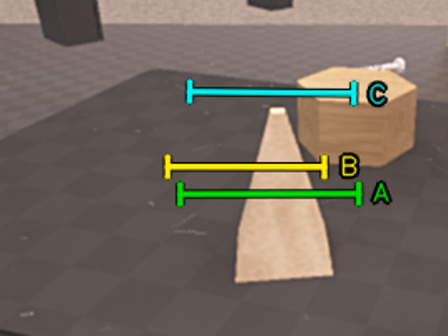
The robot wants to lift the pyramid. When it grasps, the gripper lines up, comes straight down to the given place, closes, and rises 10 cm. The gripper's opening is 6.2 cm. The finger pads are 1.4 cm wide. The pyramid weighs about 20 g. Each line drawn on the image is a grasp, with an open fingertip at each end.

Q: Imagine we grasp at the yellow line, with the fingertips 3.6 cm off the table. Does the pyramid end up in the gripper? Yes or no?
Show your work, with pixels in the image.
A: Open fingertips: [167, 166] and [324, 167]
Way in: clear.
The fingers overlap it by 2.7 cm from their tips.
Width at the pads: 1.9 cm
Once gripped, the pads press on it about 15° from head-on.
Weight: about 20 g
Center of mass: [281, 214], 0.5 cm horizontally from the middle of where it's gripped
The pads can hold that.
Answer: Yes
